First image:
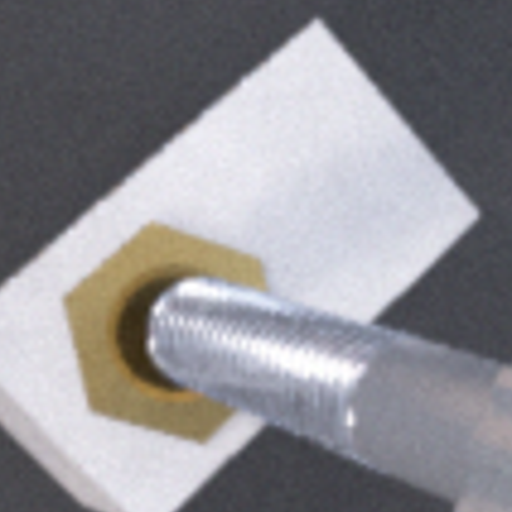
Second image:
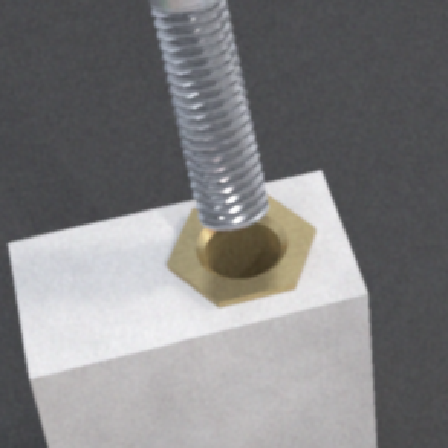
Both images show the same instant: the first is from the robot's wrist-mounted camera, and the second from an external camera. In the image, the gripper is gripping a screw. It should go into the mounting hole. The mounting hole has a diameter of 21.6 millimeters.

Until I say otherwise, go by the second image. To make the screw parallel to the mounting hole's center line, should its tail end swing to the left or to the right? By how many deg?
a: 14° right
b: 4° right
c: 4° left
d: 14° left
b
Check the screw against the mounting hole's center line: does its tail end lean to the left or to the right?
Left
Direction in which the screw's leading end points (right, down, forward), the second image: [0.14, 0.91, 0.39]
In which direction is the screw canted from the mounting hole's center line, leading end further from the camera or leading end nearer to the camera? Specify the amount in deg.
Nearer, 18°
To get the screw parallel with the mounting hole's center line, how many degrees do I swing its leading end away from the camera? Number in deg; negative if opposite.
18
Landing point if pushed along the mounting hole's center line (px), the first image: (184, 333)
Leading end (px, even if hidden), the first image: (198, 330)
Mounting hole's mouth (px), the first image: (177, 333)
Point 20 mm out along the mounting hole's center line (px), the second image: (235, 194)
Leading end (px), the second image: (234, 214)
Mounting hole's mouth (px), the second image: (242, 245)
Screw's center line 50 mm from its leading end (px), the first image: (349, 386)
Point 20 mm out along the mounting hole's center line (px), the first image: (202, 328)
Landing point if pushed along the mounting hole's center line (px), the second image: (238, 243)
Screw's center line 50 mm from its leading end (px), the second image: (198, 48)
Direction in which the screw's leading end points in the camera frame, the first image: [-0.60, -0.19, 0.78]
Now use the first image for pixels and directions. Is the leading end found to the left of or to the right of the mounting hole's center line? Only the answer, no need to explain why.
Right
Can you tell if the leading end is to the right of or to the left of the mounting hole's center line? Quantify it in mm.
Right, 1.2 mm
